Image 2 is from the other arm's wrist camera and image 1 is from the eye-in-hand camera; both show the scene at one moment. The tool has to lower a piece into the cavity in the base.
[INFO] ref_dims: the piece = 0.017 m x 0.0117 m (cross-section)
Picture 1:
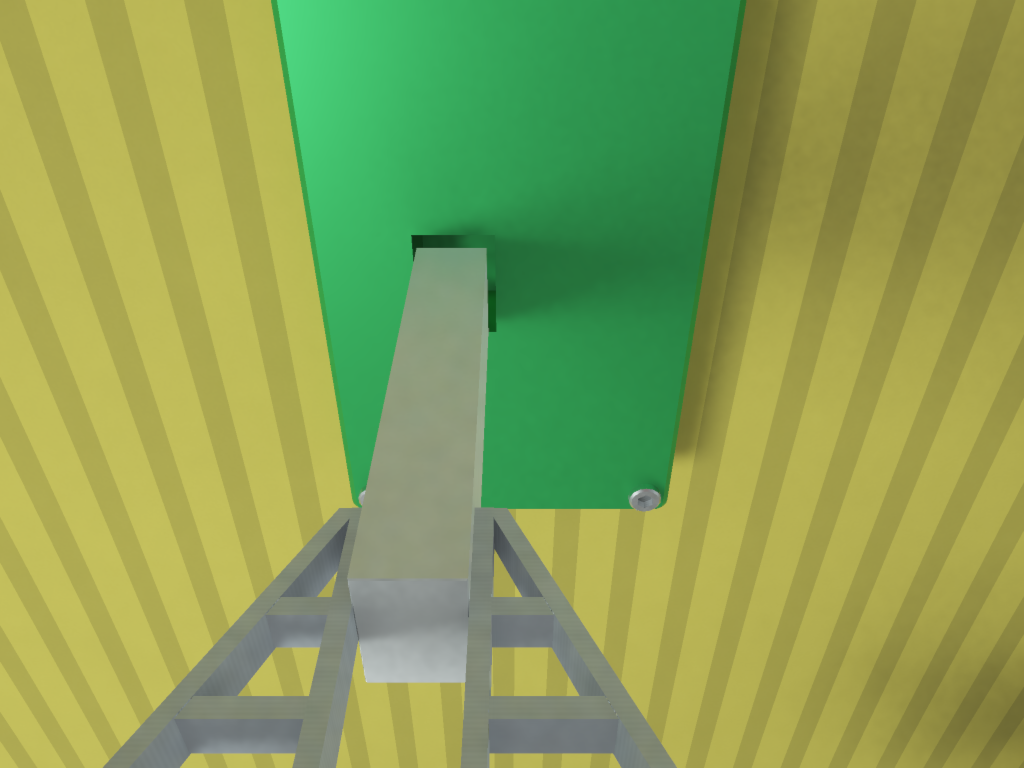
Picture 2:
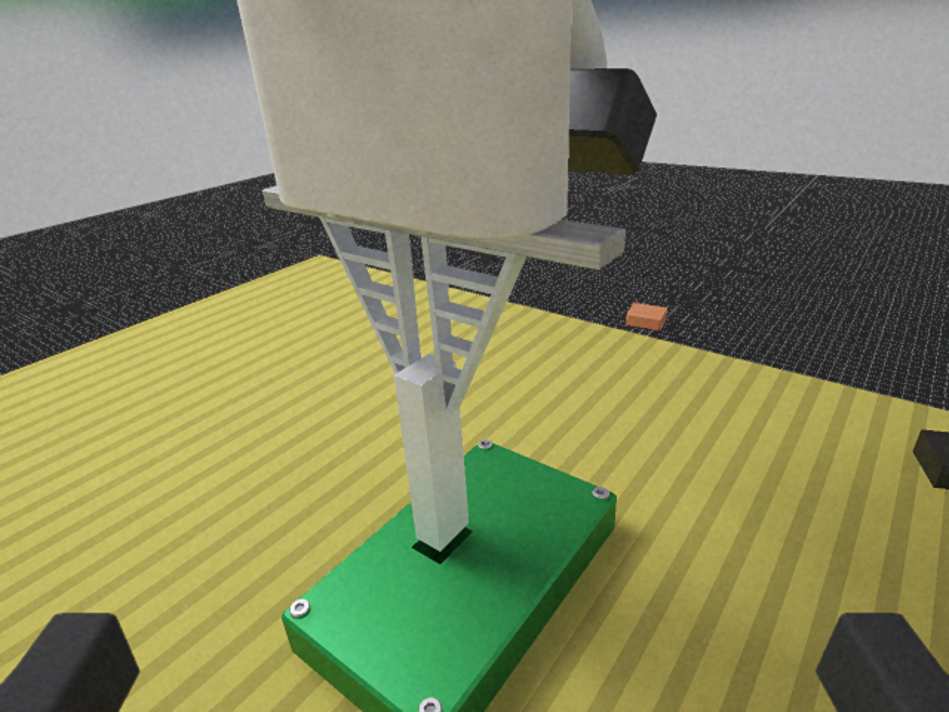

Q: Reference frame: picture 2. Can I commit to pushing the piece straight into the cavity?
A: Yes. It's lined up and straight, so slide it straight in.
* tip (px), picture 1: [453, 291]
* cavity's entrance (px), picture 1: [455, 285]
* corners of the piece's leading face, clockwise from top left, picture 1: [416, 247], [486, 247], [488, 333], [423, 333]
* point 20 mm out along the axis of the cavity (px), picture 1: [448, 348]
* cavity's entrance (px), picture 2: [442, 539]
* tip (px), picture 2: [442, 530]
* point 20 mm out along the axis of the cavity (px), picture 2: [437, 499]
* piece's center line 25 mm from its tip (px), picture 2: [437, 479]
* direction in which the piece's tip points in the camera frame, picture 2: [0.05, 0.87, 0.48]
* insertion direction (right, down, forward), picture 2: [0.06, 0.87, 0.48]
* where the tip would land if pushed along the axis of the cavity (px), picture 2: [443, 537]
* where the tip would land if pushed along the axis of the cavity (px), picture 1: [455, 281]

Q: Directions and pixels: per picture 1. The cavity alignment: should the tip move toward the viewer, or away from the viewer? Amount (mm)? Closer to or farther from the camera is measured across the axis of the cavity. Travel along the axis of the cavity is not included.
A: 0.8 mm away

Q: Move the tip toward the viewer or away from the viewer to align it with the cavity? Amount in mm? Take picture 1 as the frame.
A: 0.8 mm away
